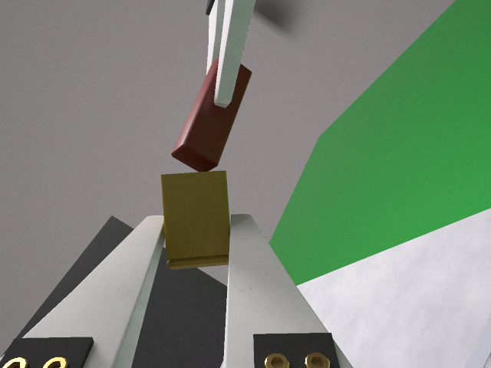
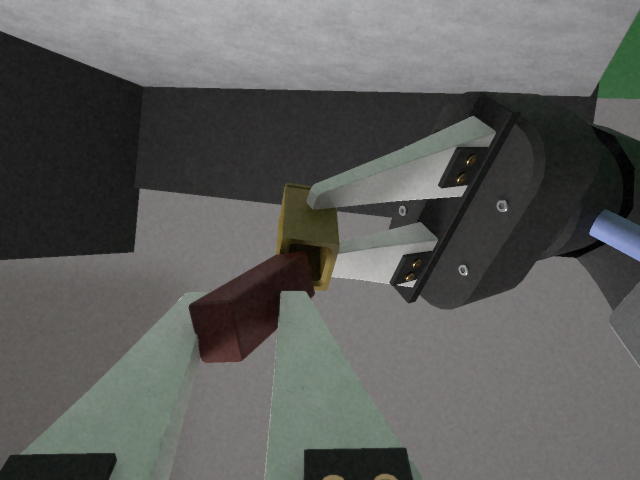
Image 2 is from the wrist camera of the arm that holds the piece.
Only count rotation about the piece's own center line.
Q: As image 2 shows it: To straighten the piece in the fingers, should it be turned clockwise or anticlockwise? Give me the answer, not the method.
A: Clockwise

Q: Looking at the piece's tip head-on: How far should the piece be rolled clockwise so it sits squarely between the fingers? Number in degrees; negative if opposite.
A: -11

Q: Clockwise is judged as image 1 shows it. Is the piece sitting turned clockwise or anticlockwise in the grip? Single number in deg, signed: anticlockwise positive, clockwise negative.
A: -11

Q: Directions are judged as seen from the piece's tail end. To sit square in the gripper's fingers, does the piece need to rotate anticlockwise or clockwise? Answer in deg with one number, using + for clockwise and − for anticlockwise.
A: 11

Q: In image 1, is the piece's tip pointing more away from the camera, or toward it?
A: Toward
